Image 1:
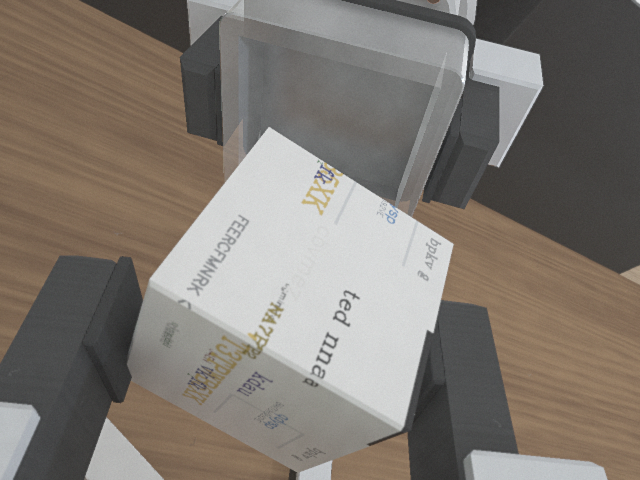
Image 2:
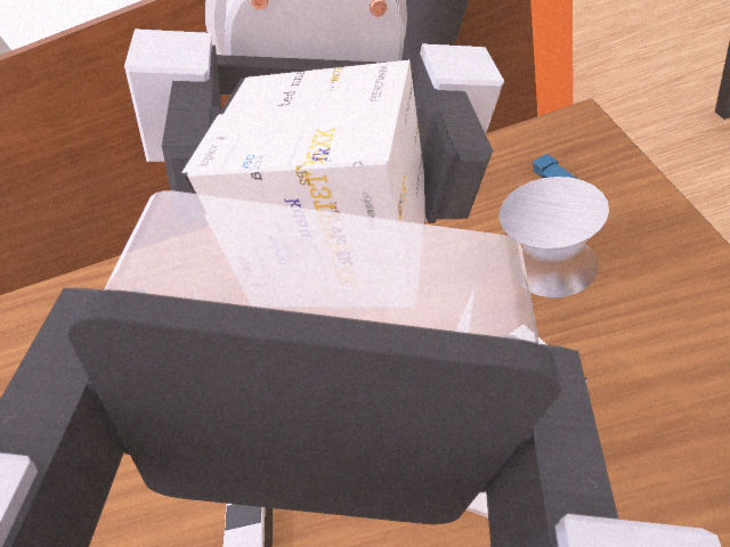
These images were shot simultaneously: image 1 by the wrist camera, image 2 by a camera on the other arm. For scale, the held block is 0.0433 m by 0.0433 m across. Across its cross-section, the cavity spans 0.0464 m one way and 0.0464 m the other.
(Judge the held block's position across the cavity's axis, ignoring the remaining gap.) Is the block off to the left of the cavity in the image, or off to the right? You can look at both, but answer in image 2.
It's off to the left.
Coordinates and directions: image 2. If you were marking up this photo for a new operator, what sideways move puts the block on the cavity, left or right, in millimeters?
Right, 6.3 mm
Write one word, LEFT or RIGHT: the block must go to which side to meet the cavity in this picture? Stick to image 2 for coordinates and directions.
RIGHT
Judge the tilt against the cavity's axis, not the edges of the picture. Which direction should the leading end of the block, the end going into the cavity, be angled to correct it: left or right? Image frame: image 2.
right
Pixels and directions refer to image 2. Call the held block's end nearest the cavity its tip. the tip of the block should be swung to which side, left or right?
right
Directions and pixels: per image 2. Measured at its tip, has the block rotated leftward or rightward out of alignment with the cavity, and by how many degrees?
Leftward, 5°
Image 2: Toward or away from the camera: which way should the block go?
Toward the camera
